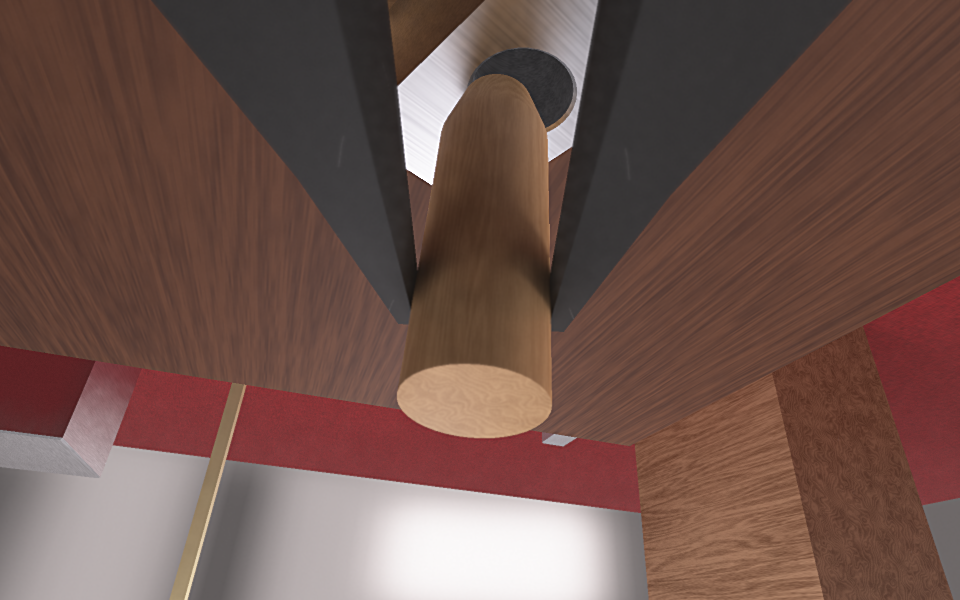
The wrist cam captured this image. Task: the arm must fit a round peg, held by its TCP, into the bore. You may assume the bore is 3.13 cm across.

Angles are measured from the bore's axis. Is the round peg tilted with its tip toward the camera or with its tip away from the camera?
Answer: It's tilted 7° with its tip away from the camera.
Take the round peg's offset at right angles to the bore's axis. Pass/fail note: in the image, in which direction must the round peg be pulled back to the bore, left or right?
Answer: Right
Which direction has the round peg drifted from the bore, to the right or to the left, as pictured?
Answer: It has drifted to the left.
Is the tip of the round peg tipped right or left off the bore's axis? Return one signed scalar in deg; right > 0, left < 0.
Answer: +1
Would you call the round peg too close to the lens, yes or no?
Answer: No
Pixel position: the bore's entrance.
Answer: (521, 96)
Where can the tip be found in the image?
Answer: (496, 105)
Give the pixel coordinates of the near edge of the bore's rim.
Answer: (524, 50)
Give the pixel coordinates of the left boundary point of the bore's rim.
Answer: (470, 95)
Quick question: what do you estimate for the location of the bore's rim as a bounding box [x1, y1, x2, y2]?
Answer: [470, 51, 573, 135]
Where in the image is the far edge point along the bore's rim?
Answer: (519, 135)
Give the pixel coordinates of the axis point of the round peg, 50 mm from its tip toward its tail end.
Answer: (488, 220)
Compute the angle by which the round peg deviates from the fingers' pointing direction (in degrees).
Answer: 83 degrees
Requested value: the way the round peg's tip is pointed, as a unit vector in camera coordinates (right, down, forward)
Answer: [0.06, -0.79, 0.61]
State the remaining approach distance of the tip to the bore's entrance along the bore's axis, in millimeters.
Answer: 1.4 mm
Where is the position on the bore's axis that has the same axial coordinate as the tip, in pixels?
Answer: (521, 99)
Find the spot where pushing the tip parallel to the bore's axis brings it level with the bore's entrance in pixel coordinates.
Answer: (496, 102)
